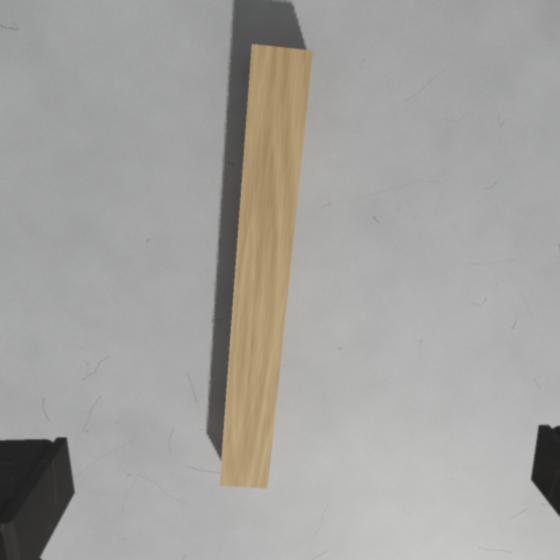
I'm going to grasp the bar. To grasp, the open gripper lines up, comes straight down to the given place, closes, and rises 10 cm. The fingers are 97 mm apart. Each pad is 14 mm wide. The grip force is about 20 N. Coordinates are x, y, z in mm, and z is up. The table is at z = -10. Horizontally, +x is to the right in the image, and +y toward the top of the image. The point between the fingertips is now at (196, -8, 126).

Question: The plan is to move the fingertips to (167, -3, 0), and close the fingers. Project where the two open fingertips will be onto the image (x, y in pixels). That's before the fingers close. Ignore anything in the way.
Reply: (109, 279) and (328, 275)

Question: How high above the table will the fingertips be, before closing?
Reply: 10 mm

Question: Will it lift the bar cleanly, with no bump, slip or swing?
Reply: Yes

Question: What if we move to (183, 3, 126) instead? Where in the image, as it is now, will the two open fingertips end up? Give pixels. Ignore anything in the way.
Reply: (0, 418) and (477, 406)

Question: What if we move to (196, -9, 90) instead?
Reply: (120, 384) and (467, 375)

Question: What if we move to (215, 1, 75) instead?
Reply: (193, 332) and (513, 326)

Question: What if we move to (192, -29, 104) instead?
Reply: (95, 482) and (464, 472)

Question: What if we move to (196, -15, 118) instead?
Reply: (86, 469) and (510, 458)

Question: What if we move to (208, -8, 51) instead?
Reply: (184, 331) and (459, 325)
